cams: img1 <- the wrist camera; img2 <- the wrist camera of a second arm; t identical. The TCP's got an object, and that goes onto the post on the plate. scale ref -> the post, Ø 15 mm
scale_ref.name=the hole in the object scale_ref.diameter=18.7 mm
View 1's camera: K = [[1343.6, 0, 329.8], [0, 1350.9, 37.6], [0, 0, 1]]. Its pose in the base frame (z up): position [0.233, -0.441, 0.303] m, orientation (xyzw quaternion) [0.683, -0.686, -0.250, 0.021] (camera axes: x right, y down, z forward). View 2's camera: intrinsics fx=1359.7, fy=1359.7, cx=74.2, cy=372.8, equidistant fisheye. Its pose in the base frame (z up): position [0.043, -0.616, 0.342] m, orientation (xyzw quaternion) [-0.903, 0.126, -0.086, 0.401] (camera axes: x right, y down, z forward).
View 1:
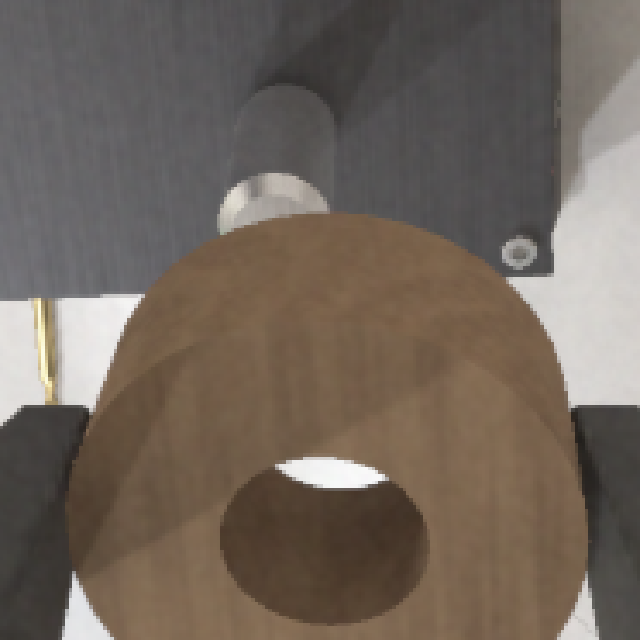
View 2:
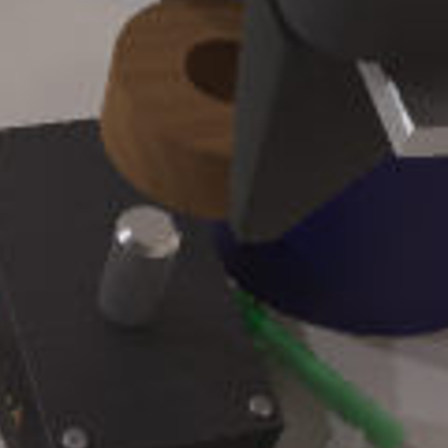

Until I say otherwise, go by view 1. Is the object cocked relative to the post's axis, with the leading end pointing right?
Yes

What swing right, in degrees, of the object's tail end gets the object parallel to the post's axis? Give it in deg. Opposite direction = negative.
+2.4

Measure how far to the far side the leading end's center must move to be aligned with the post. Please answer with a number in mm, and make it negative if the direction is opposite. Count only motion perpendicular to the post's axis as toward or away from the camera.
+4

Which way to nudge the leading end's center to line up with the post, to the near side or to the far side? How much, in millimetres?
4 mm to the far side

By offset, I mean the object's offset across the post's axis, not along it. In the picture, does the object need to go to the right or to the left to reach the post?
It needs to go to the left.

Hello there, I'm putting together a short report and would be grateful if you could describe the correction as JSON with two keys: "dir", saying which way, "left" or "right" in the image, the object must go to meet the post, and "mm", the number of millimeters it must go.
{"dir": "left", "mm": 9}

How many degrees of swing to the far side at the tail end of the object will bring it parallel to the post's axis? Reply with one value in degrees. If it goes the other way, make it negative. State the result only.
-0.2
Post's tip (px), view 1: [274, 232]
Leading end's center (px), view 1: [336, 413]
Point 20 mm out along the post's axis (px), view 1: [264, 318]
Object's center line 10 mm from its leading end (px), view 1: [330, 480]
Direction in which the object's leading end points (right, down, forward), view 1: [0.06, -0.37, 0.93]
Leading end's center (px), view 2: [212, 135]
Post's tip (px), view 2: [150, 226]
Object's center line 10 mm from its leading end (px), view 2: [222, 101]
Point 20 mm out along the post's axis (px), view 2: [167, 170]
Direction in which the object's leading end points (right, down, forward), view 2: [-0.13, 0.56, 0.82]
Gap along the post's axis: 41 mm
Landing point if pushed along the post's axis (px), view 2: [172, 255]
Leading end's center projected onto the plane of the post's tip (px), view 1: [341, 211]

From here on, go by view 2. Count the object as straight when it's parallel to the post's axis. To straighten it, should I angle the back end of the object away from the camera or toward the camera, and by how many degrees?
Toward the camera, 2.1 degrees
